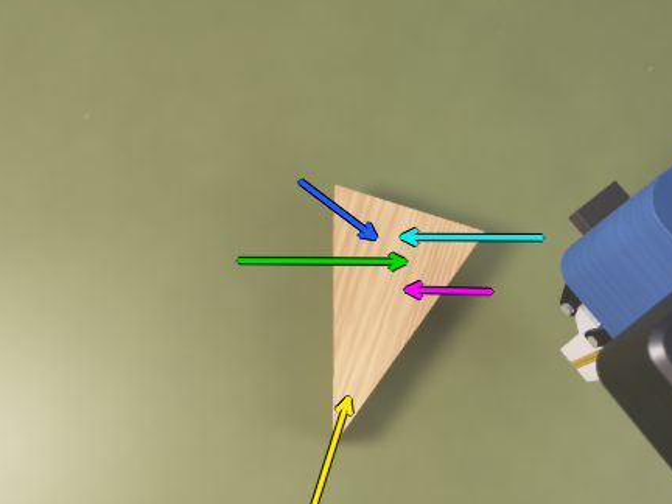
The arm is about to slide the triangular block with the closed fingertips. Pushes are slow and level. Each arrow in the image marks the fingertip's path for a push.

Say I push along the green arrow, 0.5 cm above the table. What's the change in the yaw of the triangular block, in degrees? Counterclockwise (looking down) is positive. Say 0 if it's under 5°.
-47

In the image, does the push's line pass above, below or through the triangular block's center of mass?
Above it
